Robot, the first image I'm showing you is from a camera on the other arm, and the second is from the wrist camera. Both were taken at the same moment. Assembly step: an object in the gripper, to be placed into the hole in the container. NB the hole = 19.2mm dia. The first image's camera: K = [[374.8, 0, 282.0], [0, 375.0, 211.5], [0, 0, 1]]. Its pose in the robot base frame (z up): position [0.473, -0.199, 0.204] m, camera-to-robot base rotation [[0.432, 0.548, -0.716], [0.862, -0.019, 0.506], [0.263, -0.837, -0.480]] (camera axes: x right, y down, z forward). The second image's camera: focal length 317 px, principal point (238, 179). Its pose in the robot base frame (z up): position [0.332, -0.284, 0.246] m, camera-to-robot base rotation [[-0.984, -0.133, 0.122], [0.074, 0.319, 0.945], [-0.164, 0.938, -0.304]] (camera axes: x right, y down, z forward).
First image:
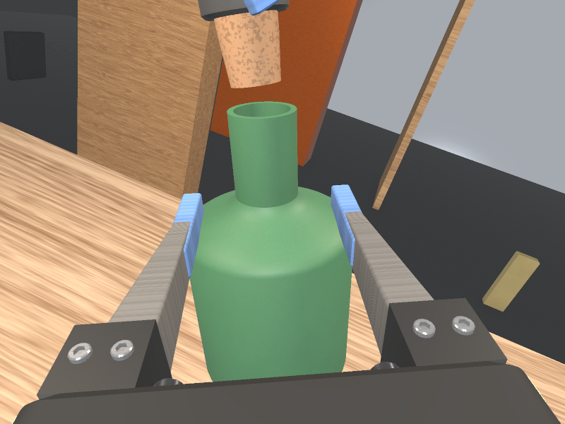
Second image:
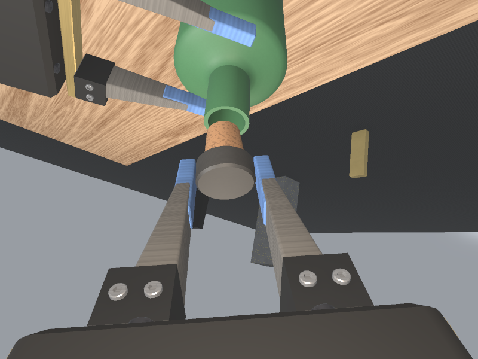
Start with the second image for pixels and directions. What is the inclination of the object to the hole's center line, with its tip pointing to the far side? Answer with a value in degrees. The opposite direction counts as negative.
+4
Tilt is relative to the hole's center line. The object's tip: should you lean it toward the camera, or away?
toward
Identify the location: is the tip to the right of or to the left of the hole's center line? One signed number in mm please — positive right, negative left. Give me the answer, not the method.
-1.3
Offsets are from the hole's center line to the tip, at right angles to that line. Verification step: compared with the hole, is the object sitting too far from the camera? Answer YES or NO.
NO
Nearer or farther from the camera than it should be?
nearer
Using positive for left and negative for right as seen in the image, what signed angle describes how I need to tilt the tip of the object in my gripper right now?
-5°
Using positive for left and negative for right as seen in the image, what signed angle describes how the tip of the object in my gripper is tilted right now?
5°
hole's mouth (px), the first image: (261, 109)
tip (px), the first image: (255, 83)
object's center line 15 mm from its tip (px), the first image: (248, 31)
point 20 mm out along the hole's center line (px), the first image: (258, 44)
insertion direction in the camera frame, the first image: [0.03, 0.88, 0.48]
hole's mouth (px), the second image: (226, 123)
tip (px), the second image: (223, 133)
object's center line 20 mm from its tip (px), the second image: (225, 164)
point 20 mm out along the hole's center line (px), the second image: (224, 154)
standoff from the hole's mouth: 8.6 mm
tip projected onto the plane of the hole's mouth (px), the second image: (224, 120)
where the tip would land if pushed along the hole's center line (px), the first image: (257, 110)
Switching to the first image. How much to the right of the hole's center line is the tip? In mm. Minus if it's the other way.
-1.5
